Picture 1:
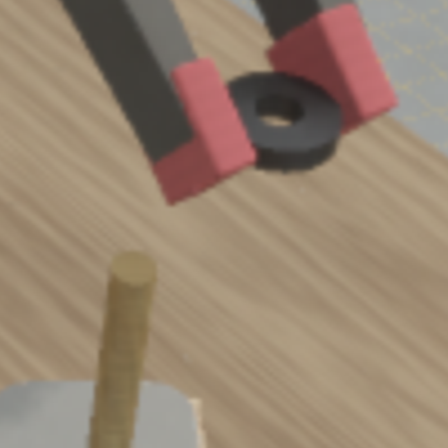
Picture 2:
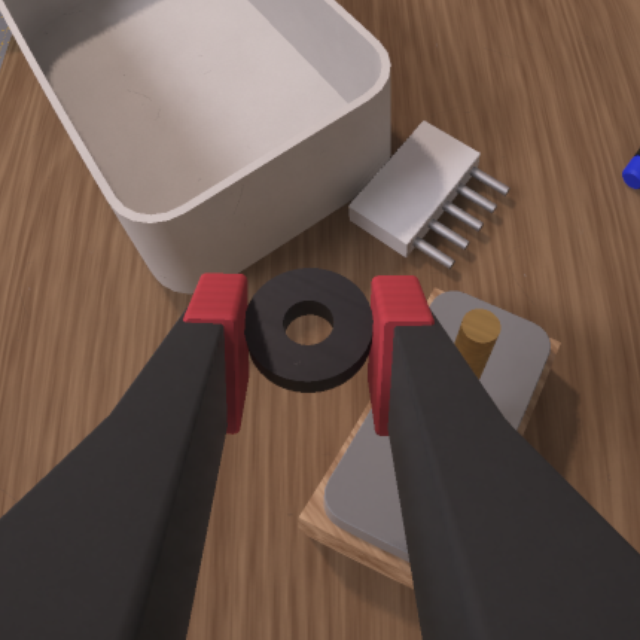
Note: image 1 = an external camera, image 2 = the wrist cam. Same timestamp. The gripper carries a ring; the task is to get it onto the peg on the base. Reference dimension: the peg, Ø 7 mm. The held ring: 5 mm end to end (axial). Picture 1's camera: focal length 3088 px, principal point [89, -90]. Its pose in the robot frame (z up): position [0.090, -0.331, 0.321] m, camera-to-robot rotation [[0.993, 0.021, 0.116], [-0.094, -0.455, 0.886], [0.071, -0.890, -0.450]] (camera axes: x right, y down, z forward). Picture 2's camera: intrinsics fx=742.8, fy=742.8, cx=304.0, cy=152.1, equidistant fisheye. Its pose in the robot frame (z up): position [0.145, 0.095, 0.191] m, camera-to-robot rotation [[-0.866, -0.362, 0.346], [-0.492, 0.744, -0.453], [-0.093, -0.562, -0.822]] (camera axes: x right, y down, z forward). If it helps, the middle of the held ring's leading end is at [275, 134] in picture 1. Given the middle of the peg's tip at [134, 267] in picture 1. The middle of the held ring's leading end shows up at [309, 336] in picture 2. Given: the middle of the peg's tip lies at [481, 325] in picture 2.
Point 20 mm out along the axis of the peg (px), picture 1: [147, 168]
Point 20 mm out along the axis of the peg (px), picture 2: [506, 256]
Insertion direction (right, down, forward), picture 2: [-0.01, 0.70, 0.71]
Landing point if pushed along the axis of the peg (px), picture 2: [308, 360]
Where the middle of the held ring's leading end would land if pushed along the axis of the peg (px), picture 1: [268, 173]
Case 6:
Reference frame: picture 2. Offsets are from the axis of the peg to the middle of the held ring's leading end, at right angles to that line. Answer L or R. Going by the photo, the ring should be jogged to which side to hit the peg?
R
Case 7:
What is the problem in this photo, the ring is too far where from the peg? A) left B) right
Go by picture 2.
A
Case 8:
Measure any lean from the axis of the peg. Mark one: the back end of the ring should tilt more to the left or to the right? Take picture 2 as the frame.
right
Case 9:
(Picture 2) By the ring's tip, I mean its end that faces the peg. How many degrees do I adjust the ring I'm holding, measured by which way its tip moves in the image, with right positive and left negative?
-2°
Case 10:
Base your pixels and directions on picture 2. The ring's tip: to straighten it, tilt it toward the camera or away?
Toward, by 4°.
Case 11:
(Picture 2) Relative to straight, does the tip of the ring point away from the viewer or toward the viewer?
away
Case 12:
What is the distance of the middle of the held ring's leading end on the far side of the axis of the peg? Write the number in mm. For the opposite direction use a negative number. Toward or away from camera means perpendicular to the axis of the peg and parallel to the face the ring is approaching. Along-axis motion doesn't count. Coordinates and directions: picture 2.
-14
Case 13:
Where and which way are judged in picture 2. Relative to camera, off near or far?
Near
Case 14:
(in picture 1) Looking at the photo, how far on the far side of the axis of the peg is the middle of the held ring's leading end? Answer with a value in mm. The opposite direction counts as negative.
25
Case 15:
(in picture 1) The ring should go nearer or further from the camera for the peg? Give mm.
Nearer, 25 mm.
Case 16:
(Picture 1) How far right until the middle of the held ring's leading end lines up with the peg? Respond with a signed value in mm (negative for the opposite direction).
-18
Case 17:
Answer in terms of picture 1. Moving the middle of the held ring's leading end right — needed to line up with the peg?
No
